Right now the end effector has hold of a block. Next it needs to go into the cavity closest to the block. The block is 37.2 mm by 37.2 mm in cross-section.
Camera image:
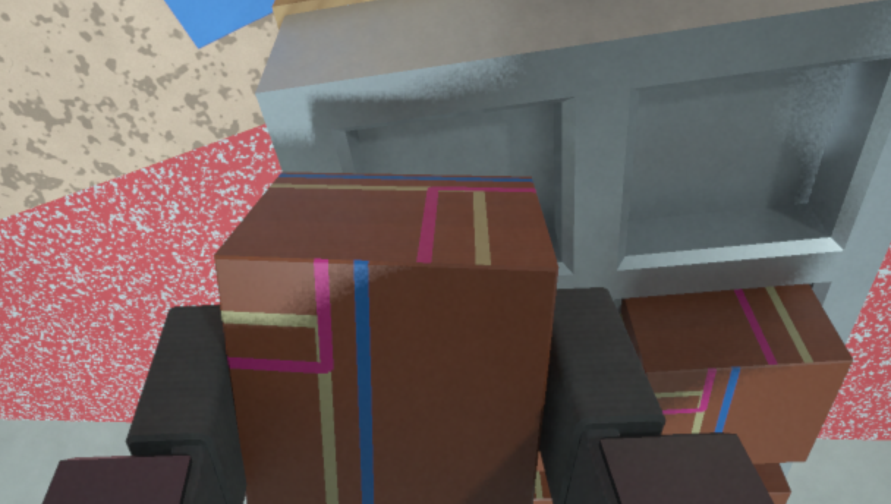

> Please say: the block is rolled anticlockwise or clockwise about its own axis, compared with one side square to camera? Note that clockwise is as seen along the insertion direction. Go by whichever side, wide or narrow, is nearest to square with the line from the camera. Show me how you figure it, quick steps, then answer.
Across its leading end, its midline runs from [290, 279] to [521, 289]
Square to the camera, that would run from [290, 264] to [519, 305]
So it's rolled about 9° anticlockwise
=> anticlockwise
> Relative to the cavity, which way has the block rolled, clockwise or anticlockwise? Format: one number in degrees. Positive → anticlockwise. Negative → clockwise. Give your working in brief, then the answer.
Across its leading end, its midline runs from [290, 279] to [521, 289]
Matched to the cavity, that would run from [292, 293] to [521, 274]
So it's rolled about 8° clockwise
=> -8
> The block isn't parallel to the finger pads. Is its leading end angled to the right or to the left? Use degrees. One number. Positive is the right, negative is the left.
7
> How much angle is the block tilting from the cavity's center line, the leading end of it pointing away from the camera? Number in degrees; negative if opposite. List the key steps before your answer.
If it were straight, the block would be seen about 46° from end-on
It's seen about 28° from end-on
Its back end leans 46 - 28 = 18° nearer to the camera, so its leading end points further from the camera
=> 18
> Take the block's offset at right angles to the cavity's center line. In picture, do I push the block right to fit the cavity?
Yes
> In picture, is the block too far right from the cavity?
No
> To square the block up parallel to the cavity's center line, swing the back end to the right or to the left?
right
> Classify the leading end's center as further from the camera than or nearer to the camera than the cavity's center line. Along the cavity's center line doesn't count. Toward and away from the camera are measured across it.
nearer
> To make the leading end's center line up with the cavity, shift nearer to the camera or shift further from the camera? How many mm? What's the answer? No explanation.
6.5 mm further
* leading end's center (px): [403, 284]
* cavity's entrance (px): [461, 207]
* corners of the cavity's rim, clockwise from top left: [343, 137], [563, 108], [563, 268], [382, 284]
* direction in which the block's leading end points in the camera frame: [0.13, -0.41, 0.90]
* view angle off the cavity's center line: 39 degrees
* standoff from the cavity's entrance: 27.2 mm
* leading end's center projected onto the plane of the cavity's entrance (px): [407, 182]
